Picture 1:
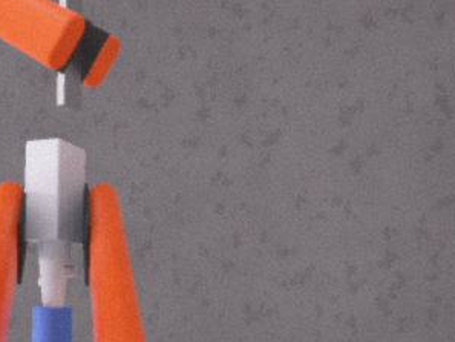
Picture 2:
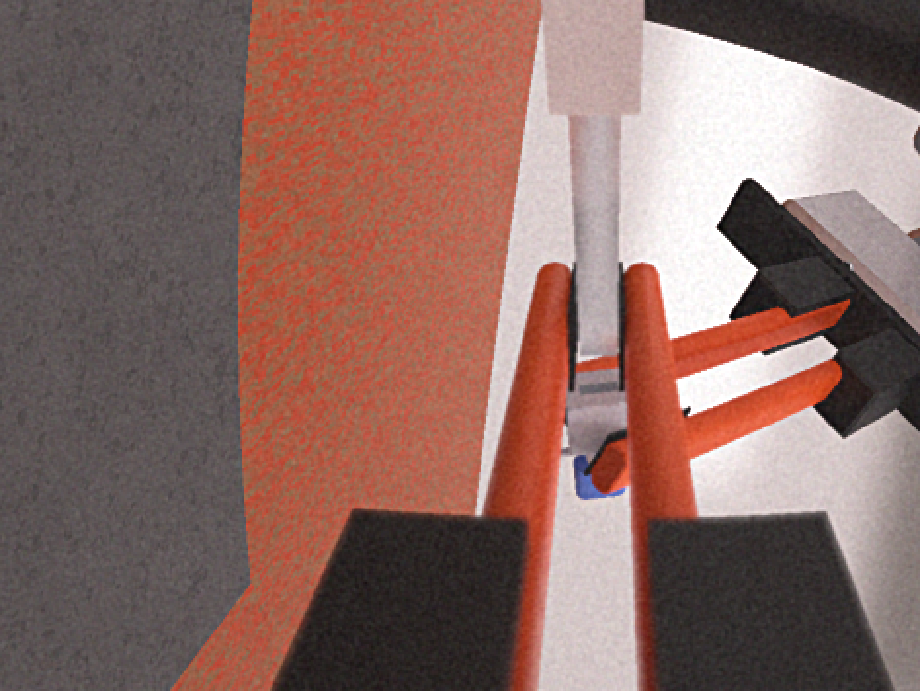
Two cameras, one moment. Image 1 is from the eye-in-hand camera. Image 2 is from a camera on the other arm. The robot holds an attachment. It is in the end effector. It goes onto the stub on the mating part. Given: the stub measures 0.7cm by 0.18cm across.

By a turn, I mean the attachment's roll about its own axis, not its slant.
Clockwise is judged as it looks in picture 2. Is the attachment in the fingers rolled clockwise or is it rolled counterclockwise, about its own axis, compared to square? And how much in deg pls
clockwise, 27.8°
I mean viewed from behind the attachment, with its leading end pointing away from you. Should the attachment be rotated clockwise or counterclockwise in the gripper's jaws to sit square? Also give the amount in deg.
clockwise, 27.8°
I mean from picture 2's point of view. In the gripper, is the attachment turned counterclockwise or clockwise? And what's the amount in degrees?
clockwise, 27.8°
